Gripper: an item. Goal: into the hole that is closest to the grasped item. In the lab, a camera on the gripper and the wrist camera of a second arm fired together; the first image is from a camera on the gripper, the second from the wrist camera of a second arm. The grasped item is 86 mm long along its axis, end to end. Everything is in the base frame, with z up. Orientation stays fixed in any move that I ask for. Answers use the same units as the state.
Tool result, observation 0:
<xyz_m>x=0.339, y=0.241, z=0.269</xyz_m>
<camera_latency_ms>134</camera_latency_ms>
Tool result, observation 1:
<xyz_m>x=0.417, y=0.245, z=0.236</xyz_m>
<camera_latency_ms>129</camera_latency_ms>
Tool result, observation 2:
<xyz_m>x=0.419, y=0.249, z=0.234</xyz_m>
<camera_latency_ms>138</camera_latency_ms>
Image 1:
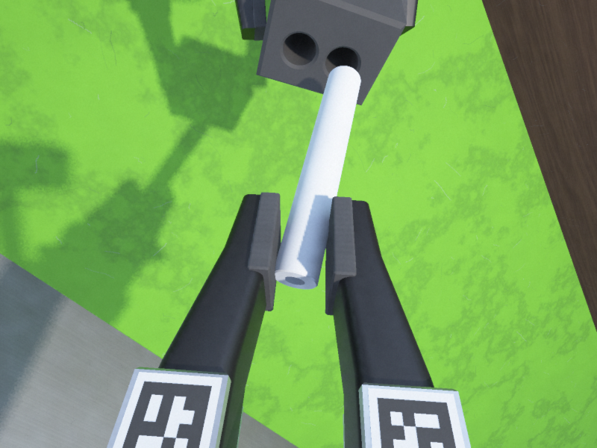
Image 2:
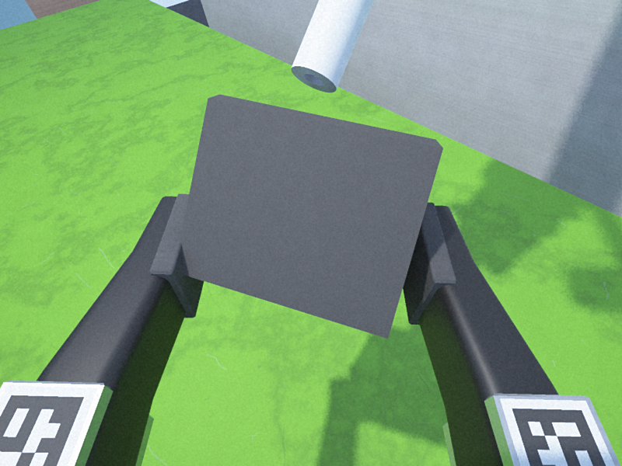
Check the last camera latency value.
138 ms
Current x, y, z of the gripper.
x=0.419, y=0.249, z=0.234
